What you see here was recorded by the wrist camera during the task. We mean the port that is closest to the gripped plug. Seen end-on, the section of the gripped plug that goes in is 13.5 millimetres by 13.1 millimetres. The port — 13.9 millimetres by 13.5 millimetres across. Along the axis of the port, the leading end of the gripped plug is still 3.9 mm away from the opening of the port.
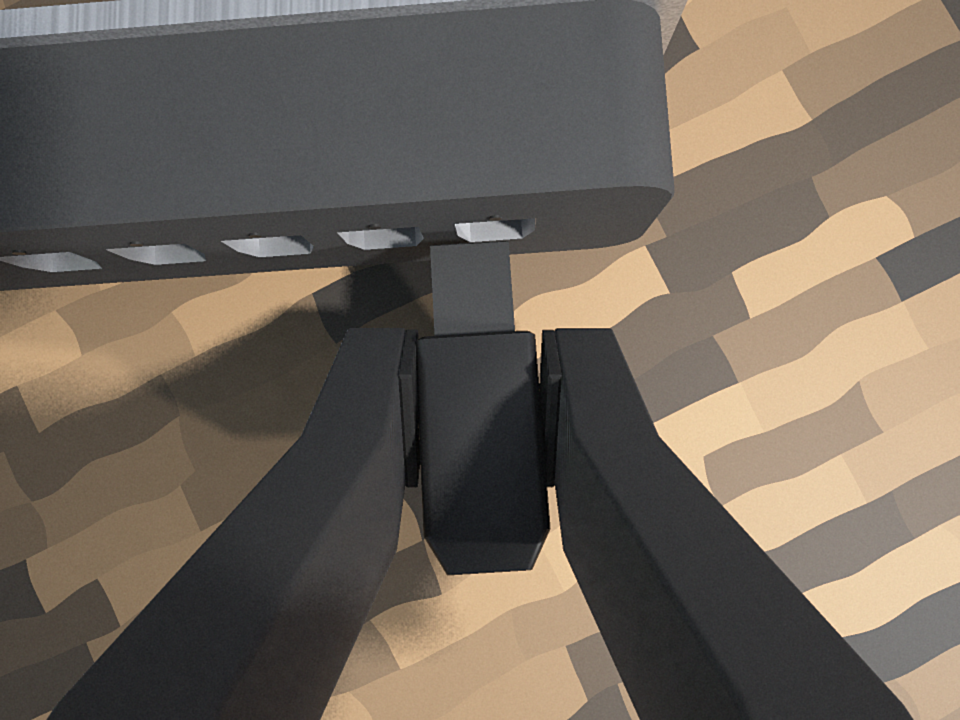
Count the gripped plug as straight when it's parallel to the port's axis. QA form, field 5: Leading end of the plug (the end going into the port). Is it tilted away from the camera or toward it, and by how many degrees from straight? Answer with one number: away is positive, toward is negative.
8.3°
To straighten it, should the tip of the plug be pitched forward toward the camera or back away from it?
The tip should be pitched forward toward the camera.
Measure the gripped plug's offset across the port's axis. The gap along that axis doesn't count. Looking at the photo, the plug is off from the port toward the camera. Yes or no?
No
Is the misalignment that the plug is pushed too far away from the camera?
Yes
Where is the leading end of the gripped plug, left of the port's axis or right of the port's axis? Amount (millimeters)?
Left, 4.8 mm
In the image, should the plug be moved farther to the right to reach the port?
Yes
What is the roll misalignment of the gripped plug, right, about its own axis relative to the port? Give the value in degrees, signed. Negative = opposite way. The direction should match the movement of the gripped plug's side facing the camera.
+1.9
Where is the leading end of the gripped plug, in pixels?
(470,256)
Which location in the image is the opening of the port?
(496,231)
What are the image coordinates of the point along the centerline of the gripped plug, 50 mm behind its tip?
(488,550)
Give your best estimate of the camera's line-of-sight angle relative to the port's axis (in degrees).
76.4°
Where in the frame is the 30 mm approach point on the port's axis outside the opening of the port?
(507,403)
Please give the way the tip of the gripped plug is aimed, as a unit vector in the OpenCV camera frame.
[-0.06, -0.98, 0.21]
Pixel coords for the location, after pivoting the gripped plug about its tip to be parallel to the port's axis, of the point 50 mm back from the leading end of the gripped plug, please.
(488,545)
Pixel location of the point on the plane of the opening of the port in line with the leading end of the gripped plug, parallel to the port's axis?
(468,234)
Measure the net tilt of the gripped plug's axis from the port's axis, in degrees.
8.3°
